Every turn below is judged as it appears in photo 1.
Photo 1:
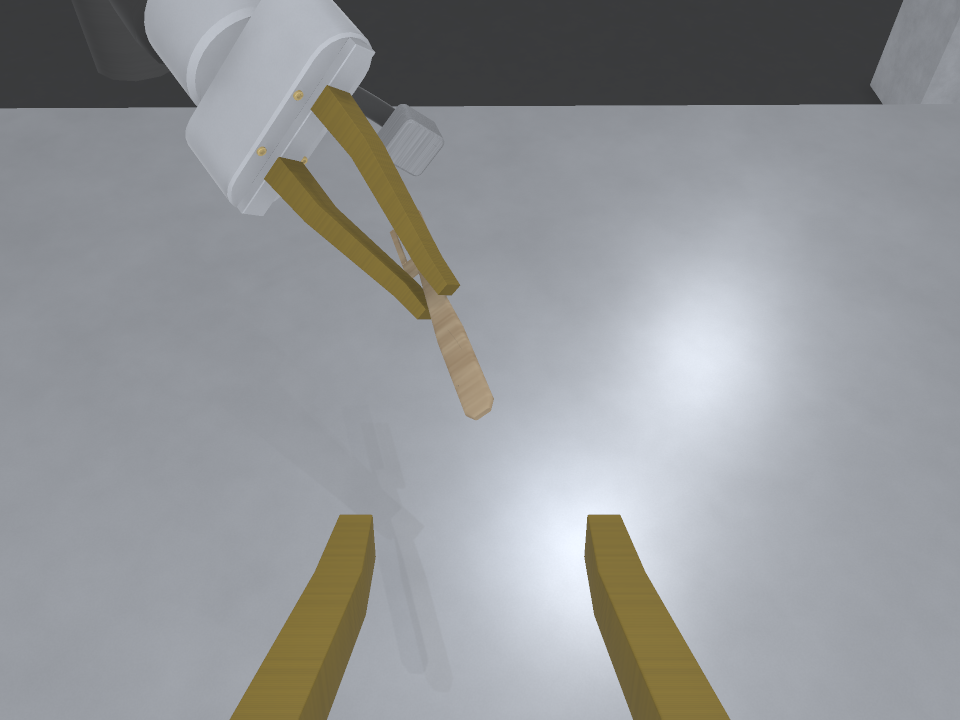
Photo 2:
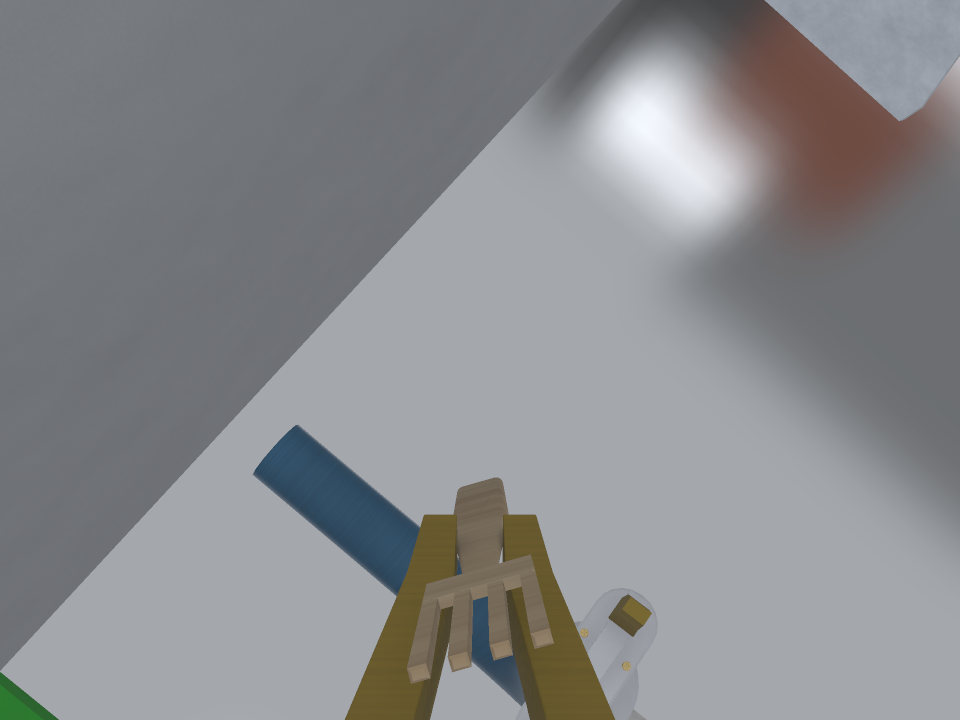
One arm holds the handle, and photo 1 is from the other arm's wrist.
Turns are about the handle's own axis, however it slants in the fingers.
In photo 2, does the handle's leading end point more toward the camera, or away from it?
away
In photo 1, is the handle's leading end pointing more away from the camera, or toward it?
toward
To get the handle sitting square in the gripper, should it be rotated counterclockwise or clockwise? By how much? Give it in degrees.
counterclockwise, 15.8°
